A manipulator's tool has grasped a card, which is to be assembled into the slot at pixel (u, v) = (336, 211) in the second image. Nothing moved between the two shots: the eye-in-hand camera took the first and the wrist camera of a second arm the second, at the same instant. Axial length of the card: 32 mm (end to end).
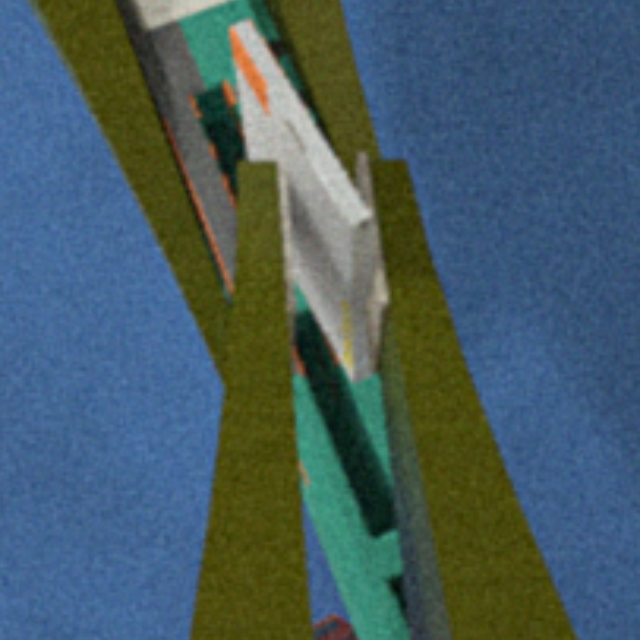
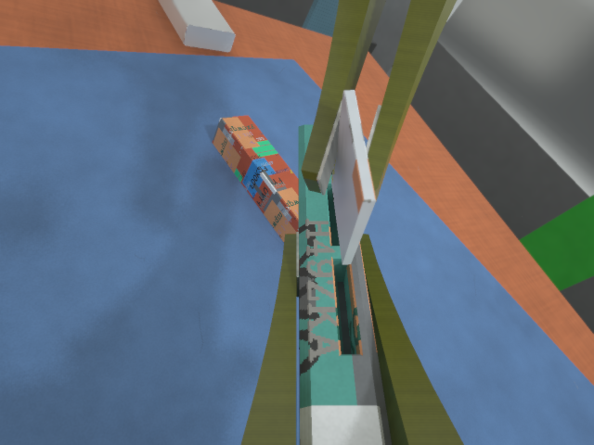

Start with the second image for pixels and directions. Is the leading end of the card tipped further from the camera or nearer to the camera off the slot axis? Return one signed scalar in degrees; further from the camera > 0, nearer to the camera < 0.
16
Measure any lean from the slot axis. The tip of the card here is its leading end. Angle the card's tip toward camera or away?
toward
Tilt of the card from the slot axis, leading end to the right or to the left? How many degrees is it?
2° left
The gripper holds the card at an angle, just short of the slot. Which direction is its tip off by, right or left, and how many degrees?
Left, 2 degrees
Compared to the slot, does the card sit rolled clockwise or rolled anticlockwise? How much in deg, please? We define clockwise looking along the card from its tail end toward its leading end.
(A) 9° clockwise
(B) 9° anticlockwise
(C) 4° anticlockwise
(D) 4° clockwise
C
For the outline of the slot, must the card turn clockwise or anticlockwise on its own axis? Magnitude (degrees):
4° clockwise
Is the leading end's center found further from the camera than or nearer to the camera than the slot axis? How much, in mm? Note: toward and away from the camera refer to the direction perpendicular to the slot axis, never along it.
13.5 mm nearer
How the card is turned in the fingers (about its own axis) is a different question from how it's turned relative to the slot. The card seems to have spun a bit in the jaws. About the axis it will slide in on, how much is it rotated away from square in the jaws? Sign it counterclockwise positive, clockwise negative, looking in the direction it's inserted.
23°
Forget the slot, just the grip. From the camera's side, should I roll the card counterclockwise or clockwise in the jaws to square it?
clockwise
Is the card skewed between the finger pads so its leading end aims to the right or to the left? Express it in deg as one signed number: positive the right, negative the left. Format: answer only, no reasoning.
-5
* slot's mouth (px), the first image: (344, 419)
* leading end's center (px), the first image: (310, 287)
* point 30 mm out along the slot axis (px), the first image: (371, 383)
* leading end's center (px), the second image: (340, 220)
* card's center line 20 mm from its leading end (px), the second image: (349, 178)
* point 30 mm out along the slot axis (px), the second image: (346, 126)
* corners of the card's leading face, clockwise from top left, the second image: (331, 181), (338, 181), (350, 264), (342, 265)
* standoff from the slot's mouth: 10.8 mm
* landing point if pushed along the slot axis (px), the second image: (336, 245)
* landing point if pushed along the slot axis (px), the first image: (305, 307)
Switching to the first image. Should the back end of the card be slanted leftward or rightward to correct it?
It should be slanted rightward.
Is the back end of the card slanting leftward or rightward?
It slants leftward.
